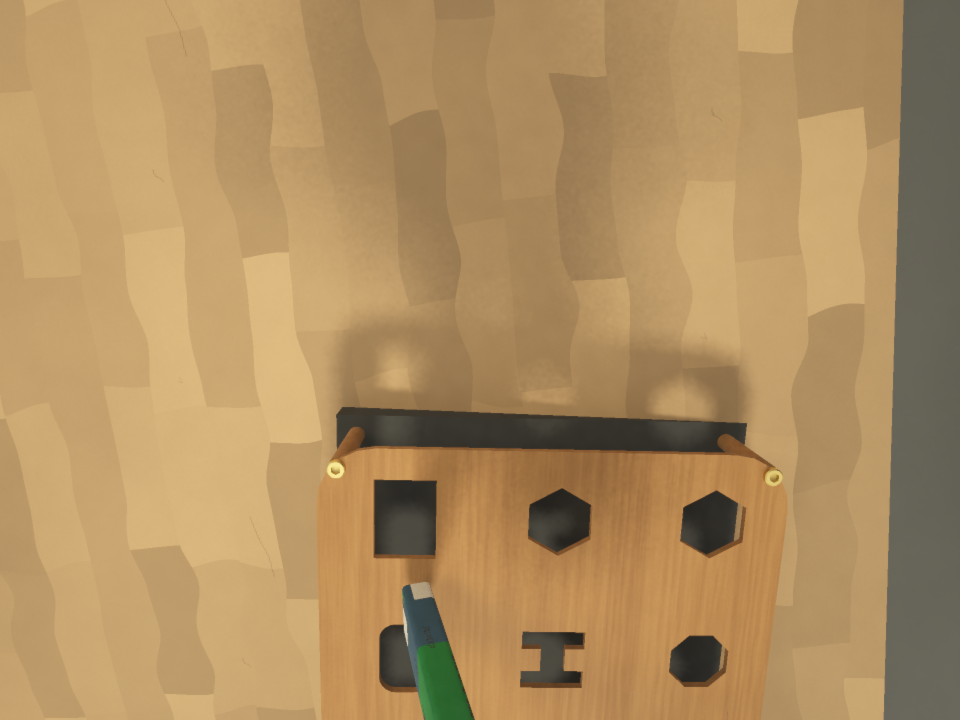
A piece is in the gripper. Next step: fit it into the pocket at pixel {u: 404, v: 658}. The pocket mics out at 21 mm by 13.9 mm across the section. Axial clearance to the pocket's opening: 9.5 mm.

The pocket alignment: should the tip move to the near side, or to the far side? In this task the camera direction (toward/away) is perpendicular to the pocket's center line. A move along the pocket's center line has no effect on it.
far side
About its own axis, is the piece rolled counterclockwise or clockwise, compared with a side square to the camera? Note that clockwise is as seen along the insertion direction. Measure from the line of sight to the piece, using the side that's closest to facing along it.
clockwise
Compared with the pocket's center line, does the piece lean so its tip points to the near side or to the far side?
far side
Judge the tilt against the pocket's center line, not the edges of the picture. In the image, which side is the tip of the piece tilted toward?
Left
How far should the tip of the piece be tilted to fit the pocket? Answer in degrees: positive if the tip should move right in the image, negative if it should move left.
+13°
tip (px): (417, 609)
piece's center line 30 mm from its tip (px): (440, 692)
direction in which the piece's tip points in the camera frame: [-0.26, -0.17, 0.95]
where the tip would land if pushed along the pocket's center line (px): (420, 588)
